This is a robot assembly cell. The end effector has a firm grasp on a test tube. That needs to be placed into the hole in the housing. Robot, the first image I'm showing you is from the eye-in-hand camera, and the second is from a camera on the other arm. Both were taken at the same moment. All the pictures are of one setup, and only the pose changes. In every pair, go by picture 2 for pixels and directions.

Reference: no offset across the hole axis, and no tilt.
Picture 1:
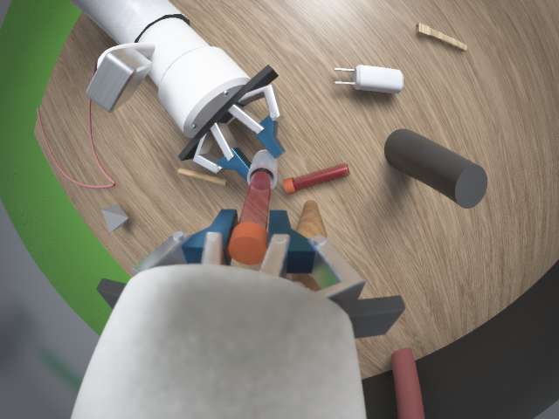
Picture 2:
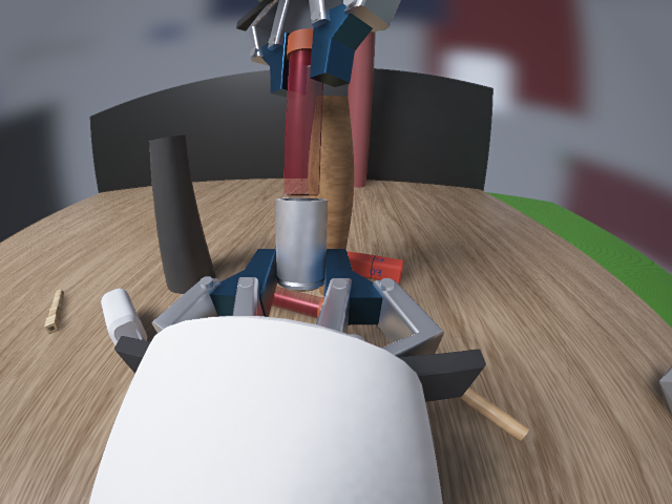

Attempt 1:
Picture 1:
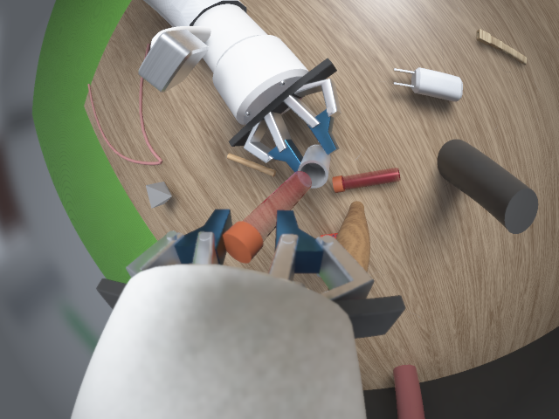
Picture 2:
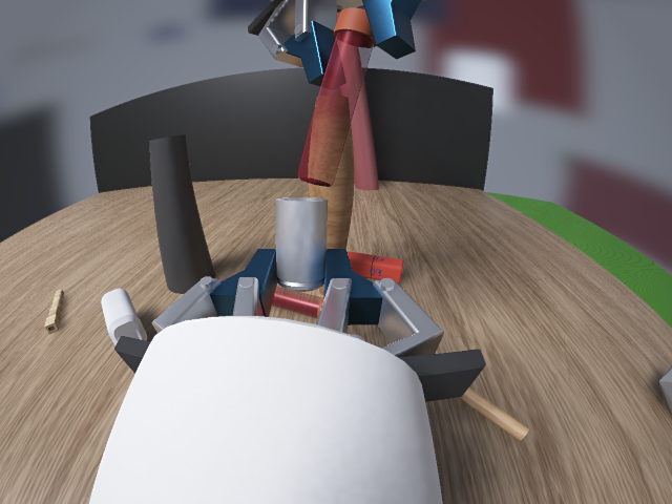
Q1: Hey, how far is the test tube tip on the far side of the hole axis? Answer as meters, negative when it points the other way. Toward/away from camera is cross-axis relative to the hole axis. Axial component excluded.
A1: -0.003

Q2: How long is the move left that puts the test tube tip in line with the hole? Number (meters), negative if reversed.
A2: 0.005
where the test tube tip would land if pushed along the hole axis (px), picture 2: (314, 199)

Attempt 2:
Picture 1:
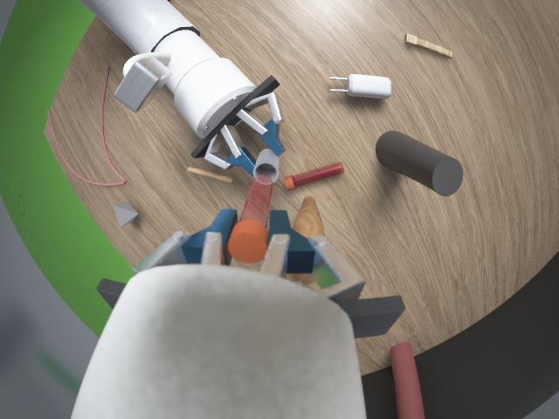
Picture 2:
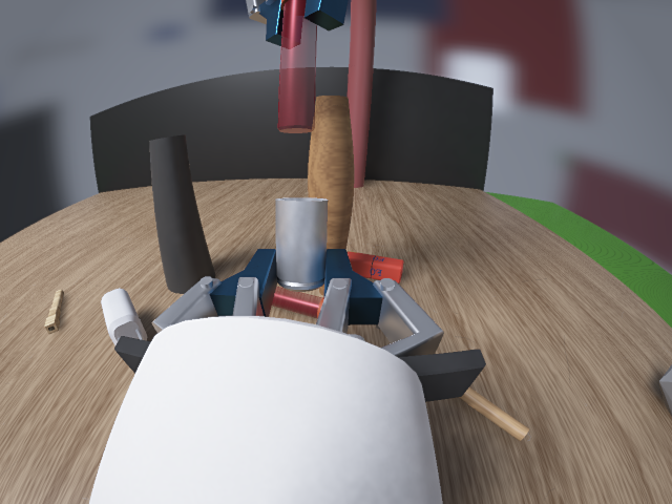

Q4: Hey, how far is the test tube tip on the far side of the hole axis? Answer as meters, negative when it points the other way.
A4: -0.002

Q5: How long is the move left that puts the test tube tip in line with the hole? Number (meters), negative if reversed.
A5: -0.003
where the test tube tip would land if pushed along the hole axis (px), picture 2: (294, 199)

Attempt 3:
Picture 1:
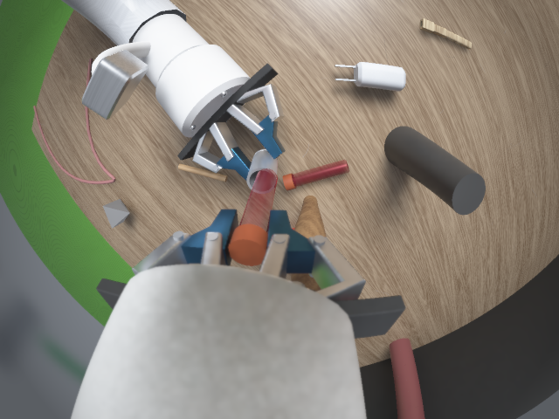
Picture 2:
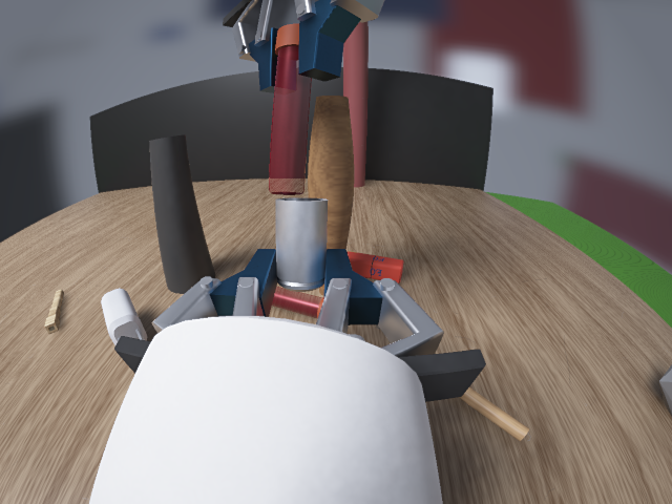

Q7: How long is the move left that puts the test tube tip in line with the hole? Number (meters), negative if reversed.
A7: -0.006
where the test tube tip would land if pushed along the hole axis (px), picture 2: (286, 199)

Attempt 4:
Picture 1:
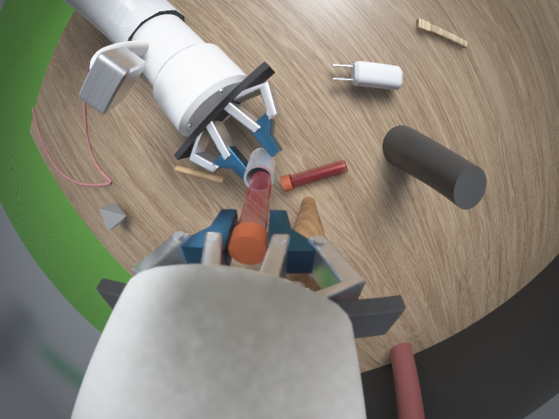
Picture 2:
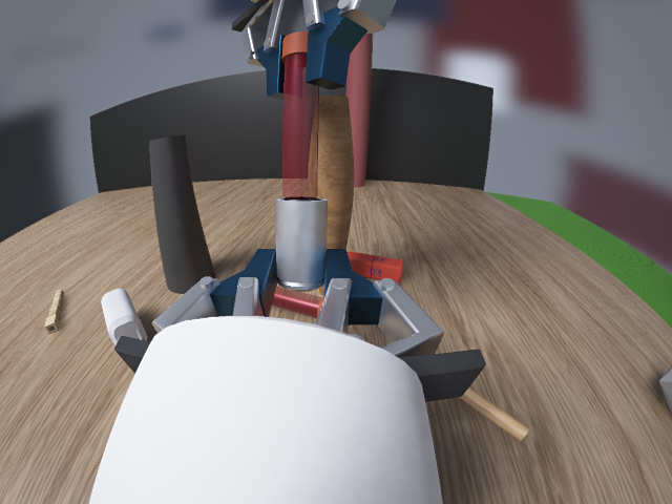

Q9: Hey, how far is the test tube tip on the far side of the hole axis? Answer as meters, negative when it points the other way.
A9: 0.002

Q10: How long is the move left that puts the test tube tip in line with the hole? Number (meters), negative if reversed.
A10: -0.001
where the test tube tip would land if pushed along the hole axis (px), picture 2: (300, 198)

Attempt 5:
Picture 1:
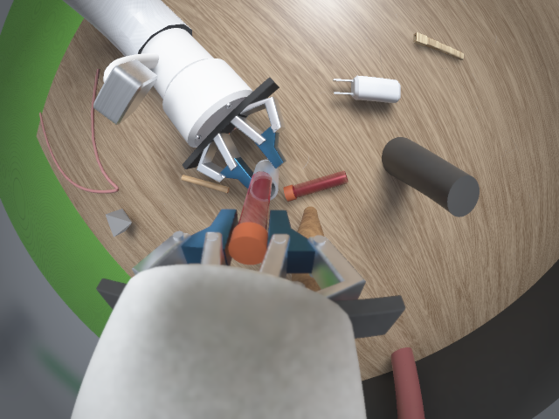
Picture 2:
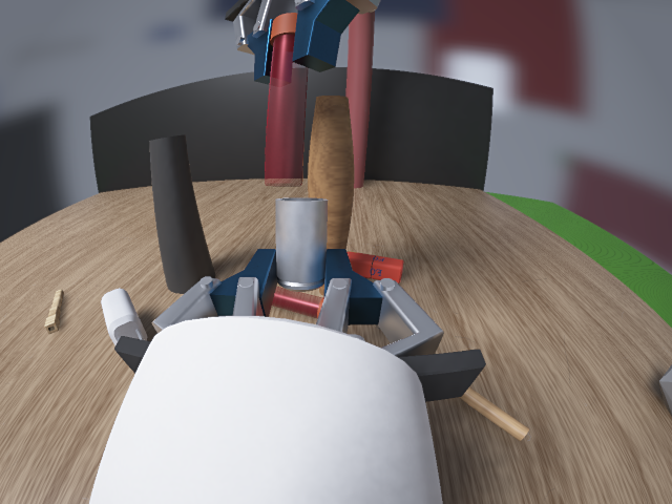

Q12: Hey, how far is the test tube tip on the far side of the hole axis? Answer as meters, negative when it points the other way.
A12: -0.006

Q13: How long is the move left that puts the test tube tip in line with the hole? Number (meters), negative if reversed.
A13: -0.007
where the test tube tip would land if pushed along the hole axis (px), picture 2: (283, 200)
